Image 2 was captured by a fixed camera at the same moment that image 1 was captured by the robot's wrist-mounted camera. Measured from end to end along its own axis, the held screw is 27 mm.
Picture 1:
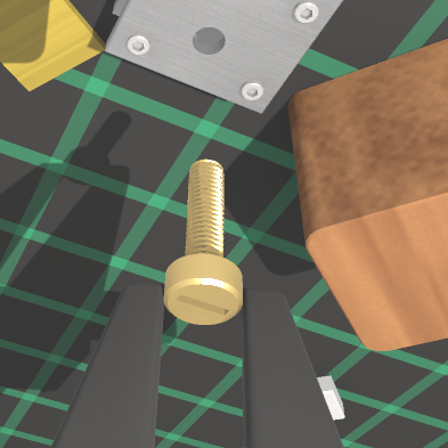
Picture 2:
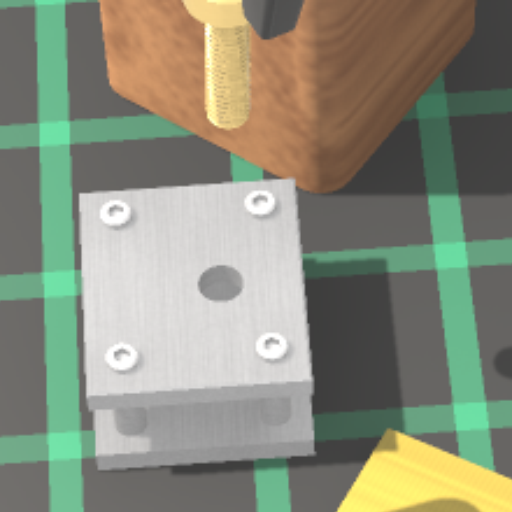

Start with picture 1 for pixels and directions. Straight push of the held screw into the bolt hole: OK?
Not yet. Tilt the held screw's tail end 2.0° toward the viewer, pivoting on its tip. Move the held screw 3 mm toward the viewer. Then slide it straight in.
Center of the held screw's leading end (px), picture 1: (206,170)
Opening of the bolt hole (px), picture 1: (208,41)
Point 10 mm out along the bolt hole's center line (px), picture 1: (208,69)
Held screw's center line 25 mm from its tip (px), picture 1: (203,294)
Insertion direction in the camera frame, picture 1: [0.06, -0.64, 0.76]
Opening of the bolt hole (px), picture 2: (220,283)
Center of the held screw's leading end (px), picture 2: (228,113)
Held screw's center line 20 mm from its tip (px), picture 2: (226,6)
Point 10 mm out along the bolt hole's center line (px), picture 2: (217,240)
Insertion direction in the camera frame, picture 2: [0.04, 0.48, 0.88]
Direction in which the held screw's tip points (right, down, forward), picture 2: [0.00, 0.49, 0.87]
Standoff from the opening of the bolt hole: 35 mm
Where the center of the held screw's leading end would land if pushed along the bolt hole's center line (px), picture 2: (238,276)
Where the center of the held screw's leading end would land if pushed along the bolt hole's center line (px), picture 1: (207,52)
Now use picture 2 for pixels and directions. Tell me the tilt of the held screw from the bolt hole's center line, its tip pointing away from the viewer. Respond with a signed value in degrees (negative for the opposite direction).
-0.3
